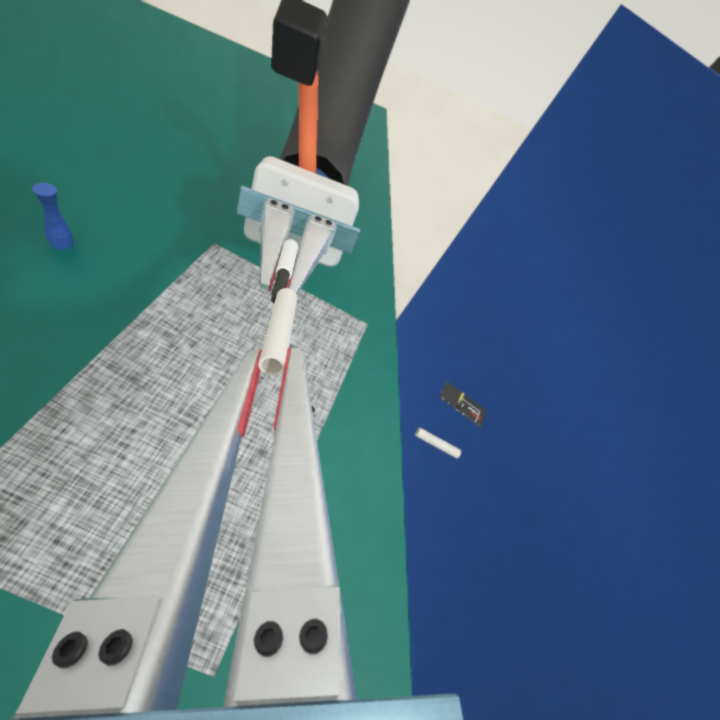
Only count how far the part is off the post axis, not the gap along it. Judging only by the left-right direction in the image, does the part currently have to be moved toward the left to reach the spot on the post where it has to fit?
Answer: Yes
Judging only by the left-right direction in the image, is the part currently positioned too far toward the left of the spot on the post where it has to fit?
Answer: No
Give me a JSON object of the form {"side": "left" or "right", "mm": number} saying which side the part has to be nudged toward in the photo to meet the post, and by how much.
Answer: {"side": "left", "mm": 4.4}
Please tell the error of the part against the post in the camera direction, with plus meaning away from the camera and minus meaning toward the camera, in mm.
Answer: -5.1 mm
